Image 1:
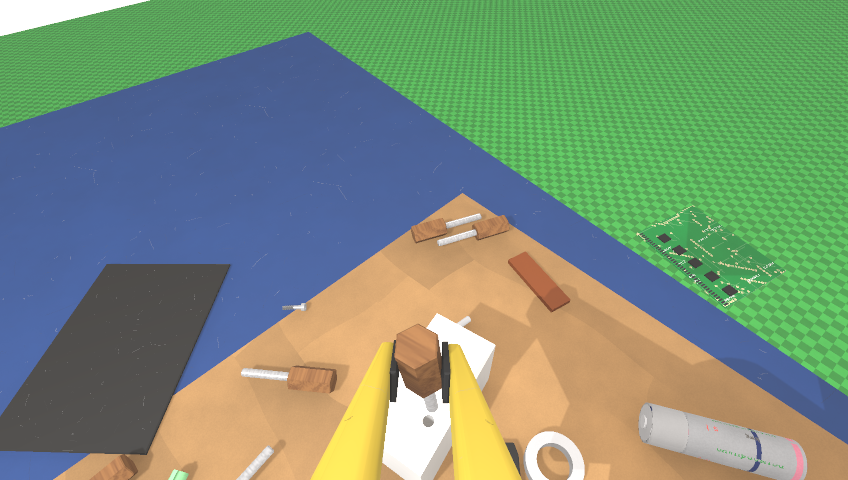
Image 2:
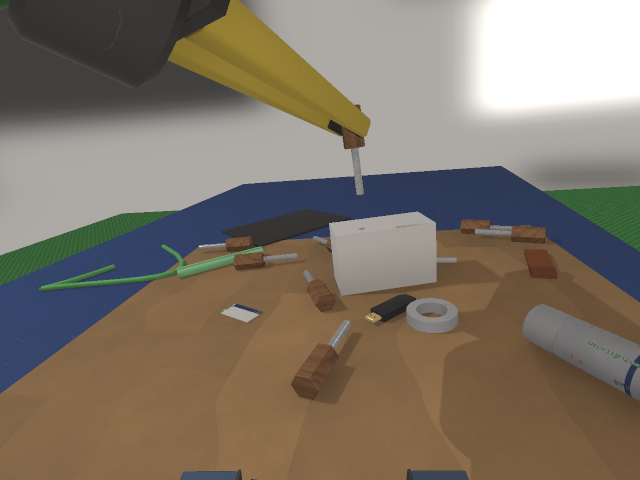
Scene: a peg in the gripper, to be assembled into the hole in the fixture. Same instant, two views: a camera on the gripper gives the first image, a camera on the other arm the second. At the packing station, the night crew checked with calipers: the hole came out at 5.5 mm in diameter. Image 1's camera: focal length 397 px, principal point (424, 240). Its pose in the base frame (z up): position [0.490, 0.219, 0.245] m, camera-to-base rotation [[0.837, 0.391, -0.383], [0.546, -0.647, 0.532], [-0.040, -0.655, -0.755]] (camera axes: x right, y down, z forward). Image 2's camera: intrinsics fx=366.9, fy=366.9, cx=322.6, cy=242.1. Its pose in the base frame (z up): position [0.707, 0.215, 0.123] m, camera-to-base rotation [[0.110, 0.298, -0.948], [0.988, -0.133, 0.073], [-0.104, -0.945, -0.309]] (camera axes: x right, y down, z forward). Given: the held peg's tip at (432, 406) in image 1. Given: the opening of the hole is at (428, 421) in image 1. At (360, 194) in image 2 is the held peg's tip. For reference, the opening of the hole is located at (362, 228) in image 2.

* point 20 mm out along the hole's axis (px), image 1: (426, 406)
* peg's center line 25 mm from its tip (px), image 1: (426, 384)
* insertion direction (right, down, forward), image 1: [0.04, 0.65, 0.75]
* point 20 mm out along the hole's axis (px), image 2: (360, 201)
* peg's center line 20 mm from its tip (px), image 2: (356, 165)
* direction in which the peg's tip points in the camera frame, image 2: [0.15, 0.95, 0.27]
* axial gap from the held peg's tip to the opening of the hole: 25.9 mm
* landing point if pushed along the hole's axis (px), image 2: (362, 229)
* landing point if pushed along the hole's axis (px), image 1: (433, 425)
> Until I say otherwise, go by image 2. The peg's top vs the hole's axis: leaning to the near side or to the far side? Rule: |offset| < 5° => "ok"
ok
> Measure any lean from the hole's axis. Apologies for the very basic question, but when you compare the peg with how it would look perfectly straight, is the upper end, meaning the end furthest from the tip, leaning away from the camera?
Yes
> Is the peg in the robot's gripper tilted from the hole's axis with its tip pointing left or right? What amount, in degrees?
2.9° right
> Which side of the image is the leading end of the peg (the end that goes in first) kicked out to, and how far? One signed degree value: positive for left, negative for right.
-2.9°
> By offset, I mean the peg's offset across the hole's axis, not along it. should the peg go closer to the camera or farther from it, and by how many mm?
farther from the camera, 3.0 mm
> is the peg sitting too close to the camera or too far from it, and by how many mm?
too close to the camera, 3.0 mm
